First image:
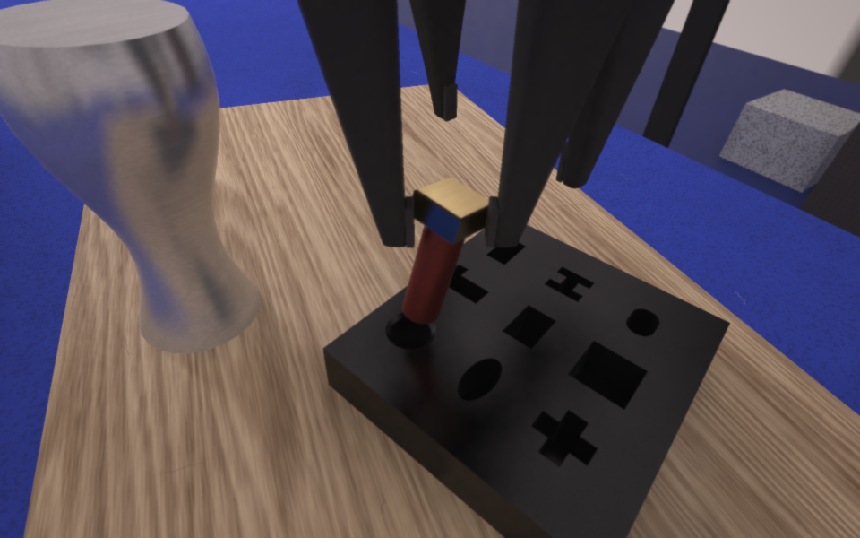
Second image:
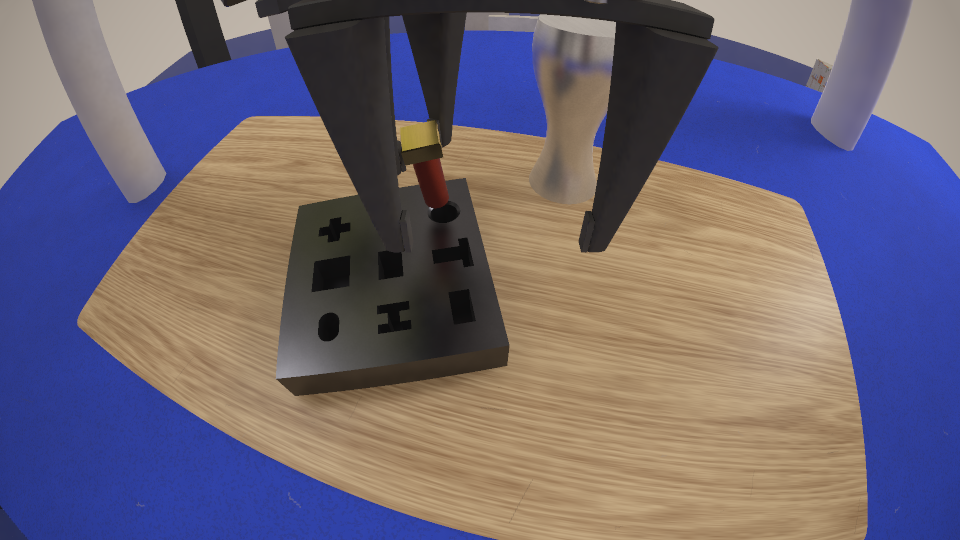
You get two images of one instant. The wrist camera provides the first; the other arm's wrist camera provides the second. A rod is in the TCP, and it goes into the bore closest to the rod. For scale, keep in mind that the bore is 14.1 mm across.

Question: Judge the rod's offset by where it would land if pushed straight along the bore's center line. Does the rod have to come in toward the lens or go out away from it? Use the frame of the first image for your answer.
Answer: out

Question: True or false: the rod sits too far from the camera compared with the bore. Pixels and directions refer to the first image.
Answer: False

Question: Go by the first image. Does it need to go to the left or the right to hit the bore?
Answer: left

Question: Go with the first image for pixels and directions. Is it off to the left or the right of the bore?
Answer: right

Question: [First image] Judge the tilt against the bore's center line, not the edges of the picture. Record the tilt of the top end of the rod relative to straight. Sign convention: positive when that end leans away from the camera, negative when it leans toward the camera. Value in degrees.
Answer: 3.3°

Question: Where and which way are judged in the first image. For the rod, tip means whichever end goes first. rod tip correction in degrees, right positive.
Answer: 10.5
